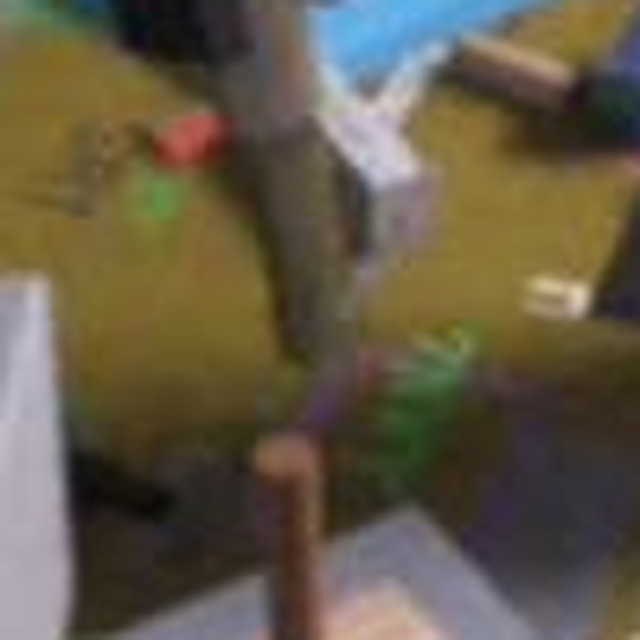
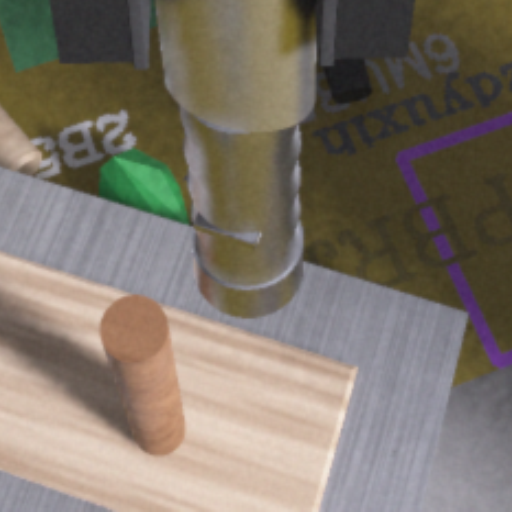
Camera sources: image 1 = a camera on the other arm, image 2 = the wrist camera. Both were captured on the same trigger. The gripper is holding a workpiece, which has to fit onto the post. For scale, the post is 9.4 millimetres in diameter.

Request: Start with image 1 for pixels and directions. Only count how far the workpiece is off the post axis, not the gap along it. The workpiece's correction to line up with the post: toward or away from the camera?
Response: Toward
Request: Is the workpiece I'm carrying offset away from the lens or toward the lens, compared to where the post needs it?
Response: It's offset away from the lens.
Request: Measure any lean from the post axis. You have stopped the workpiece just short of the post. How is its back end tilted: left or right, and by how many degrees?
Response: Left, 8.0°
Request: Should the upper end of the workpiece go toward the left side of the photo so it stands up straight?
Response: No
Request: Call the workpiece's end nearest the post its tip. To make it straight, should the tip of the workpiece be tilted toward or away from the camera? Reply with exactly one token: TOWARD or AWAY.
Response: AWAY
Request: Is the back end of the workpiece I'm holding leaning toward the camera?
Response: No.
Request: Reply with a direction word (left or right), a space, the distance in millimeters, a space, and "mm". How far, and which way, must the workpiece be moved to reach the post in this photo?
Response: left 7 mm
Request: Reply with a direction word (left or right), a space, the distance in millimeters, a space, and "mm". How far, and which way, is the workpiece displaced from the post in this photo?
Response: right 7 mm
